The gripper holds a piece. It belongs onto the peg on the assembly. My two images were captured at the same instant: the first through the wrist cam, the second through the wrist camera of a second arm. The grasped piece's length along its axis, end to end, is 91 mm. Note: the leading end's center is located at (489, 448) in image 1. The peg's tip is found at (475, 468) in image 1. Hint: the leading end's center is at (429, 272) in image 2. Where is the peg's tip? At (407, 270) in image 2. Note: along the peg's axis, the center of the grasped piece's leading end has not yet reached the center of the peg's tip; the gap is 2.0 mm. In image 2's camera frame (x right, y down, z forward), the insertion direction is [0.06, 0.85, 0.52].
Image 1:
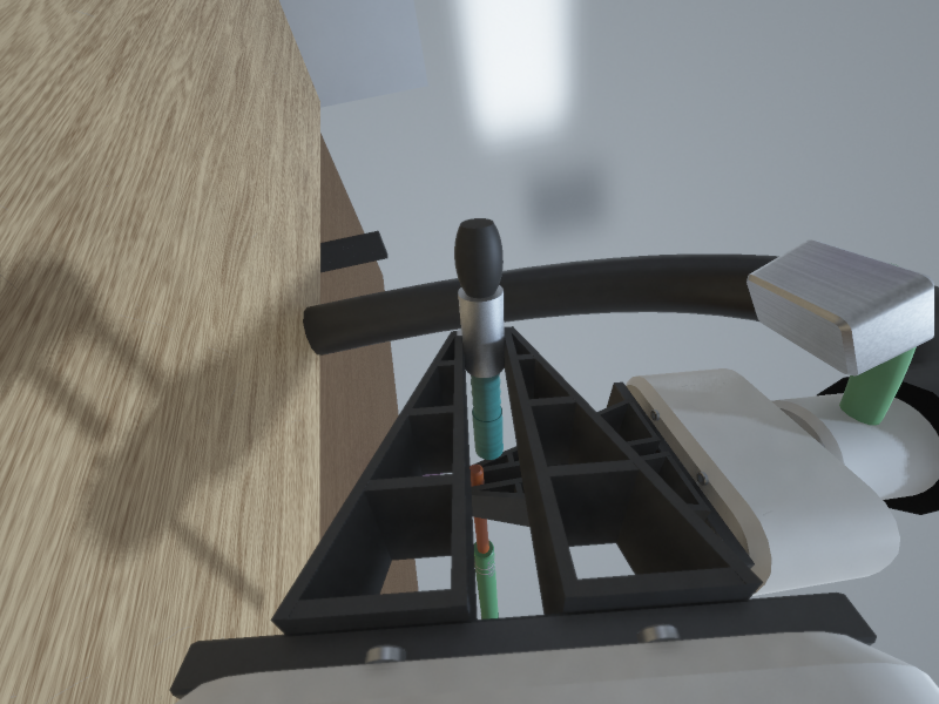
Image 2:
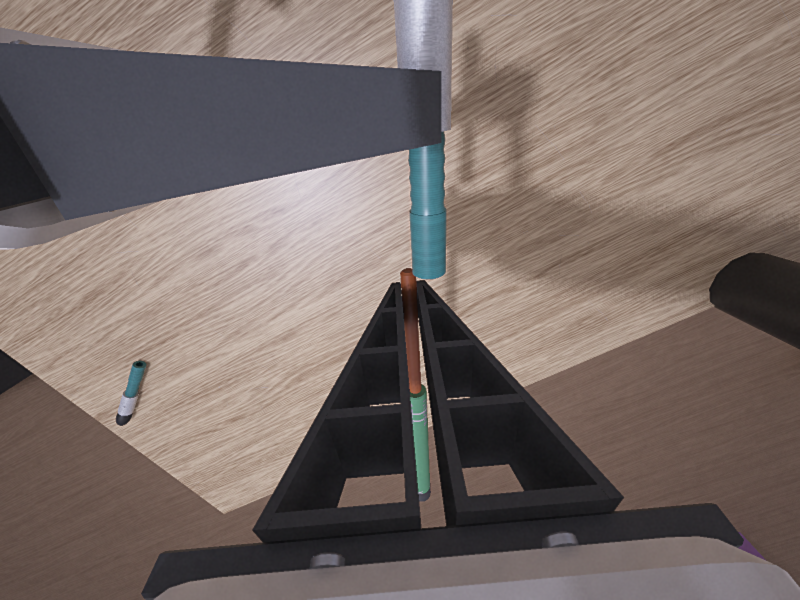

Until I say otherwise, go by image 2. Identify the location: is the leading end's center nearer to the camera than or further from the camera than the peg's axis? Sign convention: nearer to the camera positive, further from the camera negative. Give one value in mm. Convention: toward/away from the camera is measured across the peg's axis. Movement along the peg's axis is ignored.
6.3
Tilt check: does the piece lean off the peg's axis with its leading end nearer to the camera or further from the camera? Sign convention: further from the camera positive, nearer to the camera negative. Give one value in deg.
0
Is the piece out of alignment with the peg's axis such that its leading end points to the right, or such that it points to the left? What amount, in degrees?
0°
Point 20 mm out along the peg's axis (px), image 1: (472, 434)
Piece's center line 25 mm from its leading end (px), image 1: (486, 404)
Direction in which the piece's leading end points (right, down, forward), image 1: [0.06, 0.81, 0.58]
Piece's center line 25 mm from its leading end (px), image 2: (427, 198)
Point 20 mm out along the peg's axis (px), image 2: (404, 216)
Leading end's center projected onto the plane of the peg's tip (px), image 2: (429, 277)
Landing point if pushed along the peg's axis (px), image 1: (489, 452)
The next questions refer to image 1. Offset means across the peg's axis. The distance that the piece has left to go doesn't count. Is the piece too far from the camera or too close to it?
Too far from the camera, by 7.7 mm.
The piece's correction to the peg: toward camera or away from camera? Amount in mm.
Toward camera, 7.7 mm.
